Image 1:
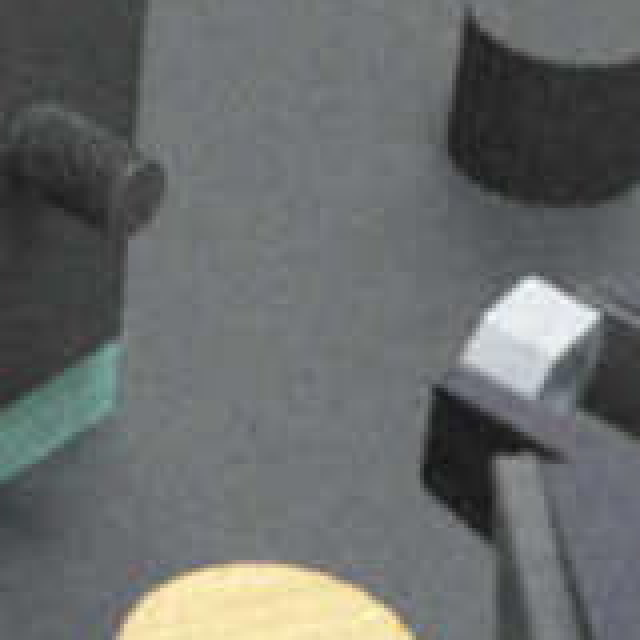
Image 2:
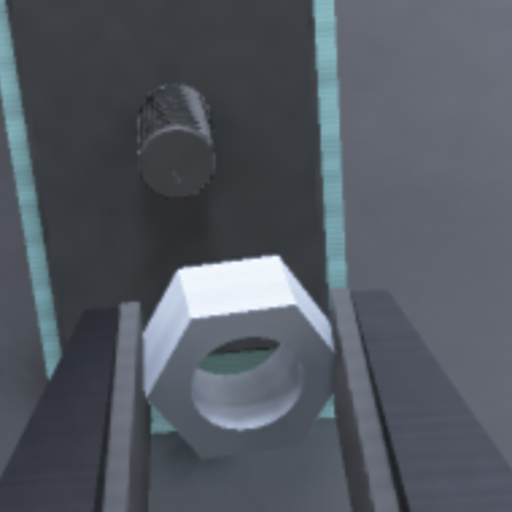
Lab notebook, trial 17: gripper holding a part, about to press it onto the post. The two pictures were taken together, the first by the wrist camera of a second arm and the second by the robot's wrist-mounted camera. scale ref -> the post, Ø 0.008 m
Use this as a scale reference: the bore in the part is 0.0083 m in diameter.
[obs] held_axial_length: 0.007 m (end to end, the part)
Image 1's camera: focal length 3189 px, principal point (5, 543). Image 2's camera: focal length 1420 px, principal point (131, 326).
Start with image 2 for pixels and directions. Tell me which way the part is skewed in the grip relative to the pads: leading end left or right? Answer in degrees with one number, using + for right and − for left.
-8
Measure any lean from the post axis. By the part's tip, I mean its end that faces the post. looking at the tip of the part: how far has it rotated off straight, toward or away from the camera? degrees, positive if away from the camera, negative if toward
-6°
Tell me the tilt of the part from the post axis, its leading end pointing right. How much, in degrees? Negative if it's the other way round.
-6
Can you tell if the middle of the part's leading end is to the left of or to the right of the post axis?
Right
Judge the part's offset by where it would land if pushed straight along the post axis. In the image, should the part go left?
Yes
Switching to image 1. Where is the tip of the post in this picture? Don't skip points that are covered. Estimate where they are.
(138, 201)
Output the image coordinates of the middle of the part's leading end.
(487, 357)
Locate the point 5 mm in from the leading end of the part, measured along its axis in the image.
(539, 386)
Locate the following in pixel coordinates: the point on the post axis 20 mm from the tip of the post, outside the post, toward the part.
(317, 300)
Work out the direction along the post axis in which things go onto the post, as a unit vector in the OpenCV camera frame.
[-0.73, -0.47, 0.50]
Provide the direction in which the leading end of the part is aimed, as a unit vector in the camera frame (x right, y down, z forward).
[-0.79, -0.49, 0.37]
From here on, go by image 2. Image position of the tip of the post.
(176, 164)
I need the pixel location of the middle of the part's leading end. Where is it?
(231, 331)
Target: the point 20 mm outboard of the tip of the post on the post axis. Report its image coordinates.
(181, 254)
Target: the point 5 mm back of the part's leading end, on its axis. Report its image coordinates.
(243, 369)
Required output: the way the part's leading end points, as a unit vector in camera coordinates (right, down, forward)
[-0.11, -0.56, 0.82]
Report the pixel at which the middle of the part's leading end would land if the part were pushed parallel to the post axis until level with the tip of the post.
(212, 156)
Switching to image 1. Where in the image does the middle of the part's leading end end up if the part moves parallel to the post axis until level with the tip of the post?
(165, 180)
